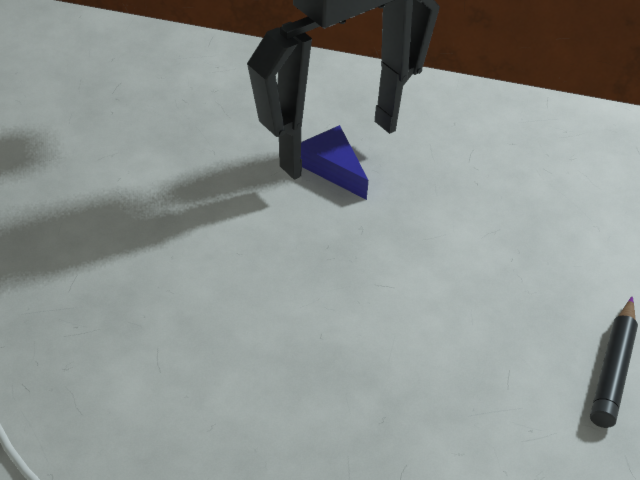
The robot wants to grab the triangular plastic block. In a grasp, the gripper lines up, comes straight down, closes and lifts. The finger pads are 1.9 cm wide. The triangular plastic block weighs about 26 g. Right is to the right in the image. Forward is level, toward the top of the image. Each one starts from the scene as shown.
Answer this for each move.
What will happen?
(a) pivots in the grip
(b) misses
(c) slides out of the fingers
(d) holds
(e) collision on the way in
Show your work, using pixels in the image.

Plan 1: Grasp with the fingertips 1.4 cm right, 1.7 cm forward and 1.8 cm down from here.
Open fingertips: [311, 173] and [395, 132]
Their height above the table: 0.4 cm
Way in: clear.
The fingers overlap it by 1.7 cm from their tips.
Width at the pads: 4.0 cm
Once gripped, the pads press on it head-on.
Weight: about 26 g
Center of mass: [333, 159], 0.3 cm horizontally from the middle of where it's gripped
The pads can hold that.
Answer: d

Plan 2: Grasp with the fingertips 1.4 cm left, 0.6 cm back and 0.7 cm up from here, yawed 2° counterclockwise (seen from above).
Open fingertips: [276, 167] and [363, 123]
Their height above the table: 3.0 cm
Way in: clear.
Between the pads: nothing. They close 0.9 cm short of it.
Answer: b

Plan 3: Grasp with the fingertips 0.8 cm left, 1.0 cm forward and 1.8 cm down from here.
Open fingertips: [283, 177] and [369, 136]
Their height above the table: 0.5 cm
Way in: clear.
The fingers overlap it by 1.6 cm from their tips.
Width at the pads: 4.1 cm
Once gripped, the pads press on it about 20° from head-on.
Weight: about 26 g
Center of mass: [333, 159], 1.1 cm horizontally from the middle of where it's gripped
The pads can hold that.
Answer: d

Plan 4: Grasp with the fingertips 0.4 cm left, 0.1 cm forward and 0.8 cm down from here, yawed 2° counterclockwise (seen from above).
Open fingertips: [290, 176] and [375, 133]
Their height above the table: 1.5 cm
Way in: clear.
The fingers overlap it by 0.6 cm from their tips.
Width at the pads: 3.4 cm
Once gripped, the pads press on it about 20° from head-on.
Weight: about 26 g
Center of mass: [333, 159], 0.1 cm horizontally from the middle of where it's gripped
The pads can hold that.
Answer: d

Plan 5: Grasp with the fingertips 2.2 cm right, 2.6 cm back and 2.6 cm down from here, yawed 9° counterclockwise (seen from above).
Open fingertips: [326, 223] and [401, 170]
Their height above the table: -0.4 cm
Way in: a finger hits the table at [411, 172].
Answer: e
